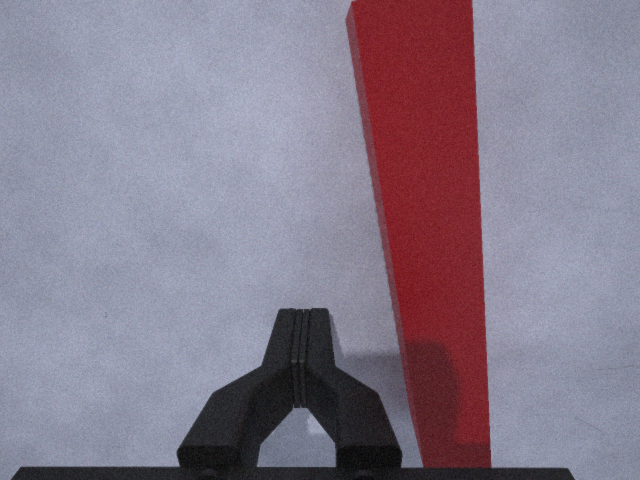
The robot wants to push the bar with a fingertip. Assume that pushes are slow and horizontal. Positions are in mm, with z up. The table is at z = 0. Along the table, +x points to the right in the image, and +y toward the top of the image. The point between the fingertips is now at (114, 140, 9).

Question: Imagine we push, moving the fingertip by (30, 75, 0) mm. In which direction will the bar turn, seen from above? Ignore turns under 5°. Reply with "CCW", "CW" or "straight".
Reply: CW
